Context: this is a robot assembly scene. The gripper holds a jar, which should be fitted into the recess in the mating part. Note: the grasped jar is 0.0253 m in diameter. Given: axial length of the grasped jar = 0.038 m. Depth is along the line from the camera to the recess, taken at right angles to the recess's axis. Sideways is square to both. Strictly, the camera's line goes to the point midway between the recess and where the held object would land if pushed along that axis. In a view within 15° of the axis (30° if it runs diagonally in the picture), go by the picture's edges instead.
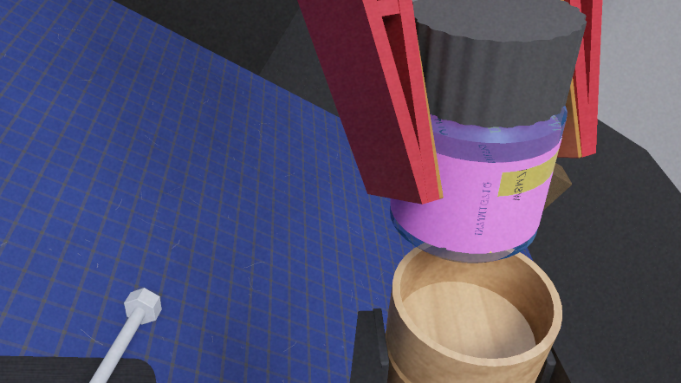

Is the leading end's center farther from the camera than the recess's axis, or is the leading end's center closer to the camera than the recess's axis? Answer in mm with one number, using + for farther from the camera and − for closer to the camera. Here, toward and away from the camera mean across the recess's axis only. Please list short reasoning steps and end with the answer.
Leading end at (460, 223), recess at (475, 294)
Gap along the axis ≈ 10.4 mm
Pushed straight in, it lands at (451, 263)
Its miss has a component of 23.2 px farther from the camera
Scale that way ≈ 3.94 px/mm
Offset = 23.2 / 3.94 = 5.9 mm
Answer: 5.9
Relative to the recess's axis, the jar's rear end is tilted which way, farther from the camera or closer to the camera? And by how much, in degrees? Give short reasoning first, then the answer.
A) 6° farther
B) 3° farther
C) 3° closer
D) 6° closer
If it were straight, the jar would be seen about 48° from end-on
It's seen about 54° from end-on
Its rear end leans 54 - 48 = 6° farther from the camera, so its leading end points closer to the camera
Answer: A
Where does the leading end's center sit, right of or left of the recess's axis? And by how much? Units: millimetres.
Left, 5.6 mm
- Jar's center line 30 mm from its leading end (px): (486, 63)
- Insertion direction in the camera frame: [0.00, 0.74, 0.67]
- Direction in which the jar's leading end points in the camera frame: [0.02, 0.81, 0.59]
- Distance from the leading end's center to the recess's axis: 8.1 mm
